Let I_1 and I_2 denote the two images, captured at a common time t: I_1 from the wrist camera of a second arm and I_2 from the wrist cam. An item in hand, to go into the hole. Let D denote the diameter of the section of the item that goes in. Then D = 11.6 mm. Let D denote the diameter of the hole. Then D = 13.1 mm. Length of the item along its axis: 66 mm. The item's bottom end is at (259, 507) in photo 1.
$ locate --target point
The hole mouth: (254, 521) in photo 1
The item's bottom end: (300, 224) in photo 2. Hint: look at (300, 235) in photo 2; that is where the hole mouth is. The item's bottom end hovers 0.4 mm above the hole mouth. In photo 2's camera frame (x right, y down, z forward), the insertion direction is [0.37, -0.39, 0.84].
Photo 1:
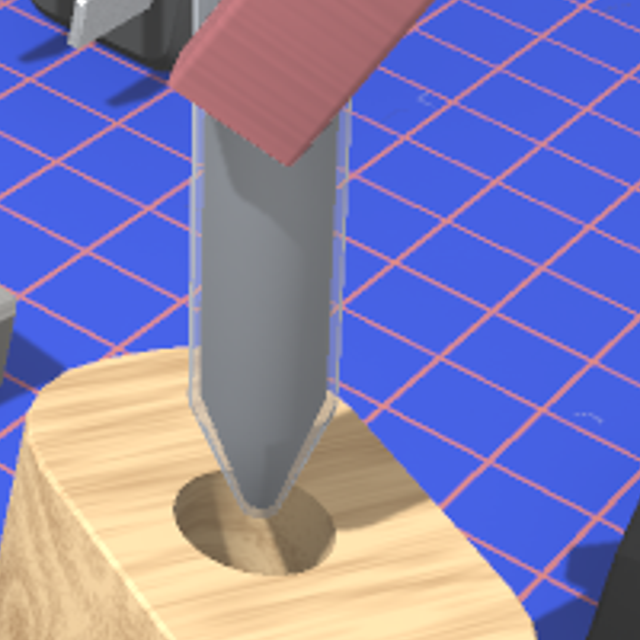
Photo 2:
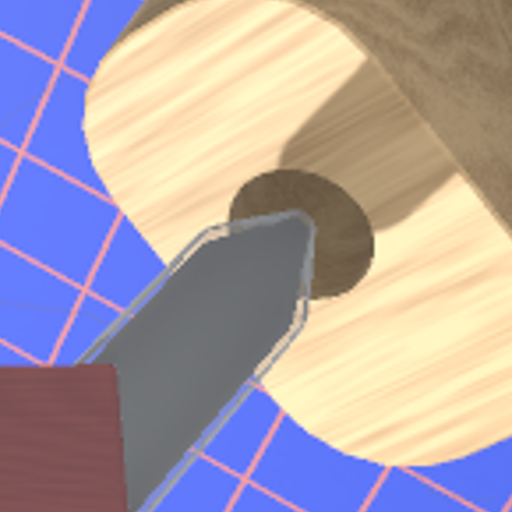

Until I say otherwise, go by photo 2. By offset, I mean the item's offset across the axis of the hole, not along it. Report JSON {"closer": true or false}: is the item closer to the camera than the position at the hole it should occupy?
{"closer": true}

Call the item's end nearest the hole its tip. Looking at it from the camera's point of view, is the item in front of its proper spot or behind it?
front

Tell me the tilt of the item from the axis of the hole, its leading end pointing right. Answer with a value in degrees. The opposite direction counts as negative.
10

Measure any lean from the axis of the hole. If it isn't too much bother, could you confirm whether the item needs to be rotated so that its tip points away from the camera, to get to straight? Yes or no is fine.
Yes
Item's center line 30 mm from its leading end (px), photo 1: (269, 179)
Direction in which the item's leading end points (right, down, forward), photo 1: [-0.01, 0.86, 0.50]
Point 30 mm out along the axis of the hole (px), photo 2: (195, 445)
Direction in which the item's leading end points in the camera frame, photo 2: [0.53, -0.36, 0.76]
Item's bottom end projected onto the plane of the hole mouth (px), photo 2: (301, 221)
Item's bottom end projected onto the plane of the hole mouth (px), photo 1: (258, 511)

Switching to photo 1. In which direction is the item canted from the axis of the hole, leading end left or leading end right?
Right

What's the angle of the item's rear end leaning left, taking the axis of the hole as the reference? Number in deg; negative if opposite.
10
